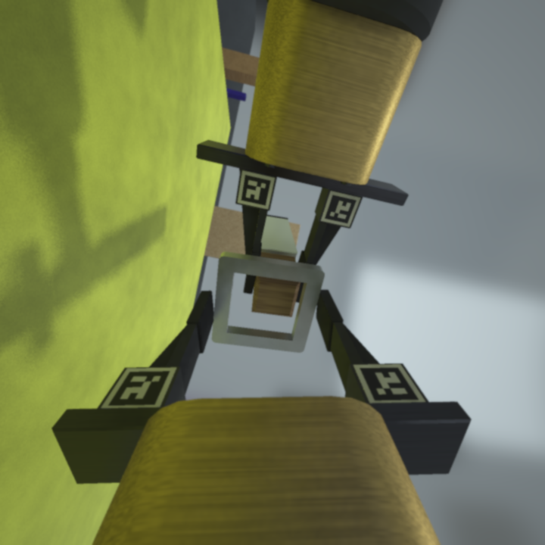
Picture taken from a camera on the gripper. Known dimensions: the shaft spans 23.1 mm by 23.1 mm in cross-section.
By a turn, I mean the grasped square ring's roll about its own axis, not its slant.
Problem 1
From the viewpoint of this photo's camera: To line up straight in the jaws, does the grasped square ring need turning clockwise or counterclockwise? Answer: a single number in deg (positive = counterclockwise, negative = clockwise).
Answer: 9.1
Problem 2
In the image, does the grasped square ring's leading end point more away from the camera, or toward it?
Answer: away
